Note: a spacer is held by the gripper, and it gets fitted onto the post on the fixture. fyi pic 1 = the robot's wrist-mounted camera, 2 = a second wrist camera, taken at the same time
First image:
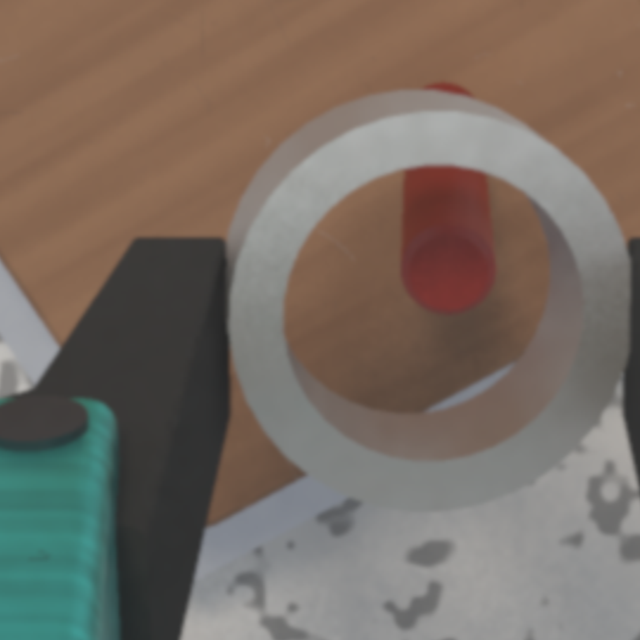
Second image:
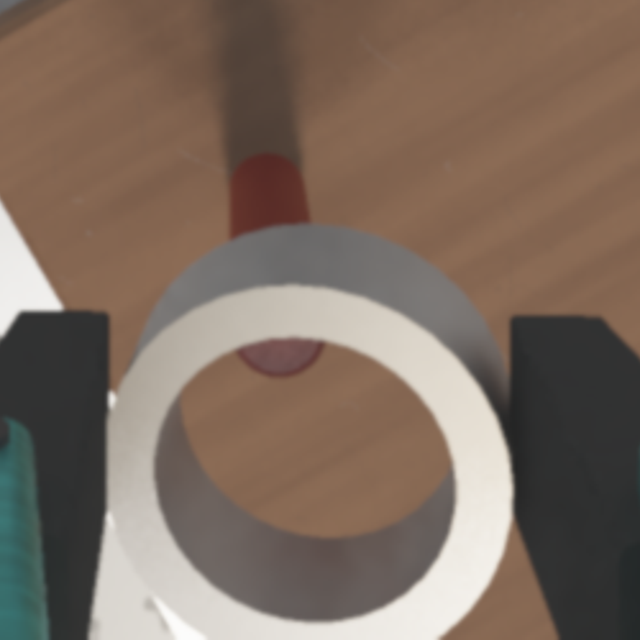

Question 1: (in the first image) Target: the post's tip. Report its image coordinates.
[448, 272]
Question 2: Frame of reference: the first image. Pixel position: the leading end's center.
[412, 277]
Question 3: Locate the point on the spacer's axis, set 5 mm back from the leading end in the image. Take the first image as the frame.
[423, 296]
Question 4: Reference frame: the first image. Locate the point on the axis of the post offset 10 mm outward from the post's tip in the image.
[450, 329]
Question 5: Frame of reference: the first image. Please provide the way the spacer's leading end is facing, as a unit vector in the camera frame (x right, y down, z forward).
[-0.14, -0.14, 0.98]
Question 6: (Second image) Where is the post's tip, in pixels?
[279, 332]
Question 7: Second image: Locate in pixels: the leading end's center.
[320, 404]
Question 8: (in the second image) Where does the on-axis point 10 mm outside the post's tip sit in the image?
[283, 383]
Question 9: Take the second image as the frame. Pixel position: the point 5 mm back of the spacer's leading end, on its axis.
[311, 443]
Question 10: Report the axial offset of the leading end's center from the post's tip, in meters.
0.0071
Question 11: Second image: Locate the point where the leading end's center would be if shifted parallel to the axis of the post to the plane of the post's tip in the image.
[315, 367]
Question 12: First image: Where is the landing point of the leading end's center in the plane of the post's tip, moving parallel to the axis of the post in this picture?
[412, 239]
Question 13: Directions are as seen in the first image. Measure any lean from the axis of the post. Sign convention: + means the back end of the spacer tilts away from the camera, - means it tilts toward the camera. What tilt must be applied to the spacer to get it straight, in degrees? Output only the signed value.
+7
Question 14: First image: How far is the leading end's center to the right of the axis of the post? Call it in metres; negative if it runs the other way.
-0.0023
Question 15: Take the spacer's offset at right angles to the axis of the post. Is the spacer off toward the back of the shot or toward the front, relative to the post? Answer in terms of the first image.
Toward the front
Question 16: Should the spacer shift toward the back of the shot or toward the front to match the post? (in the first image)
Toward the back
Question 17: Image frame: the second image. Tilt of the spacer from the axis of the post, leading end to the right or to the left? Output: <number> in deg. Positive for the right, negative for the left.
9
